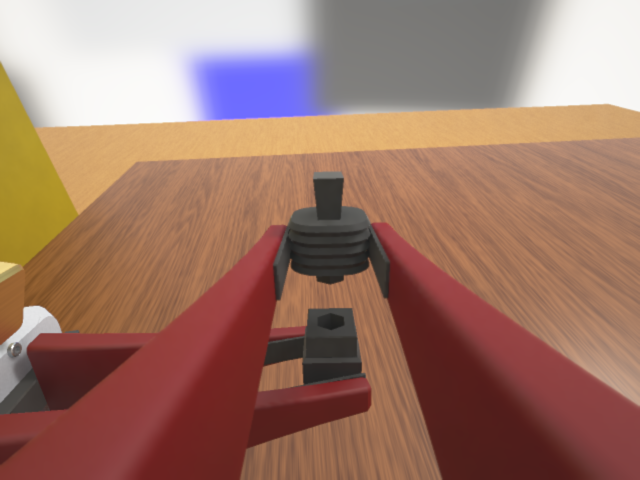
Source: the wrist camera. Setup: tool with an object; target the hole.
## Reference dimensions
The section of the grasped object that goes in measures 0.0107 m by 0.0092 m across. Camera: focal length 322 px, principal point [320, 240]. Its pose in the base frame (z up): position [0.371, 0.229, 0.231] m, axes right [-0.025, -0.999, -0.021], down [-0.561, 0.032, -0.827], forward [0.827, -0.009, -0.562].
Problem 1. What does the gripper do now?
It's lined up and straight, so guide it straight in.

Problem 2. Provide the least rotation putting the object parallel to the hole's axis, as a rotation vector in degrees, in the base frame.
[0, 0, 0]

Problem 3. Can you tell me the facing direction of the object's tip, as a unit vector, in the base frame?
[-0.27, 0.00, -0.96]

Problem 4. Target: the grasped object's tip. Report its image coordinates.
[329, 278]

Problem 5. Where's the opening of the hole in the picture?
[330, 321]

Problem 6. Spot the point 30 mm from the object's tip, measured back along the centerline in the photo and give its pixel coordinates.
[328, 191]

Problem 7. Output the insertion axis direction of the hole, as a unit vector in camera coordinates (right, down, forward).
[0.03, 0.95, 0.32]

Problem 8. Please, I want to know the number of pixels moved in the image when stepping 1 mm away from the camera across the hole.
1.6

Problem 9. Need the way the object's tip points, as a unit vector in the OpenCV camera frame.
[0.03, 0.95, 0.32]

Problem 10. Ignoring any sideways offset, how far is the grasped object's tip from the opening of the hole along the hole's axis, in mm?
17.1 mm

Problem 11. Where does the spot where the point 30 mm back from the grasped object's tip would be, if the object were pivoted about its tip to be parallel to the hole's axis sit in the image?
[328, 191]

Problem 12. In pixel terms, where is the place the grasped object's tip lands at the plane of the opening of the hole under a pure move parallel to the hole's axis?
[330, 321]
